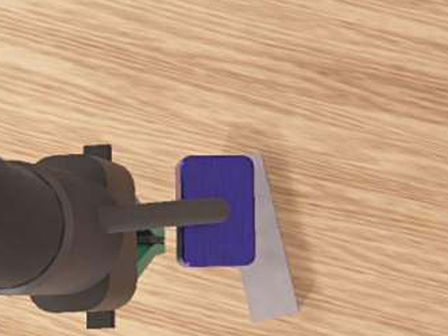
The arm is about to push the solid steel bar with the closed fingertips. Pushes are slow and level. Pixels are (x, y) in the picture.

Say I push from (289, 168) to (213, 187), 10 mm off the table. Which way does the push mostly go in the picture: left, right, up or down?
left

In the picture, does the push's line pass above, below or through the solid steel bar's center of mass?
Above it

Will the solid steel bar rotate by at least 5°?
Yes
